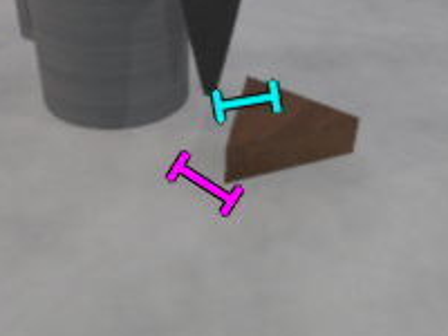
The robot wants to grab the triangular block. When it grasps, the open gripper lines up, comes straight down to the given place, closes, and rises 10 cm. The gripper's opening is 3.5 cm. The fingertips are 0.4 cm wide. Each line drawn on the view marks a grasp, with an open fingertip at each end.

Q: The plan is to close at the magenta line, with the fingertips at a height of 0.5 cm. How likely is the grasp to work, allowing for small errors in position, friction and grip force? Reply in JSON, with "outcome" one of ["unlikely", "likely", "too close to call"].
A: {"outcome": "unlikely"}
